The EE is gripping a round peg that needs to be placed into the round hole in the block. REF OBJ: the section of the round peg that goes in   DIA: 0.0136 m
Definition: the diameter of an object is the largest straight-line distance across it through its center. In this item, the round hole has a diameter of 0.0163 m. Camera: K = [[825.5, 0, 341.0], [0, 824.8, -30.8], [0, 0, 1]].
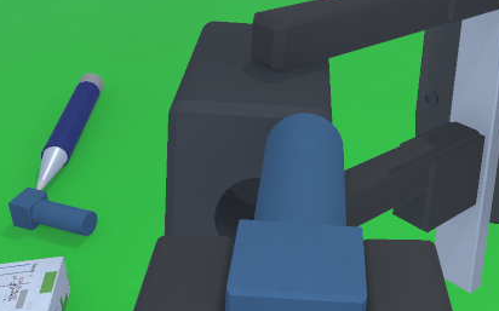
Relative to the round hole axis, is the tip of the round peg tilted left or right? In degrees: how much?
1° right

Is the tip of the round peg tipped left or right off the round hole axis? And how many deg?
1° right

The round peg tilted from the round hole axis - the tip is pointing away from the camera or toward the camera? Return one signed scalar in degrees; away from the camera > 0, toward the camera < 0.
-1

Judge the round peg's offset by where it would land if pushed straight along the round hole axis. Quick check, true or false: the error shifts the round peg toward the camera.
True

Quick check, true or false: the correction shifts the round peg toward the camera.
False

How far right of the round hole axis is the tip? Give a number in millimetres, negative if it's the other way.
7
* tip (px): (304, 149)
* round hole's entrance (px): (259, 218)
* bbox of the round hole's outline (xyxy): [214, 177, 304, 258]
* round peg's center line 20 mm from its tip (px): (300, 211)
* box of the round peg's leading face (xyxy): [265, 113, 343, 183]
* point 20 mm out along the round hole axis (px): (251, 287)
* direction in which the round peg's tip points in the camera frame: [-0.01, -0.26, 0.97]
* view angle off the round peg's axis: 27°
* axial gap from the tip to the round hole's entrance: 1 mm
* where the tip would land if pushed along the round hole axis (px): (304, 145)
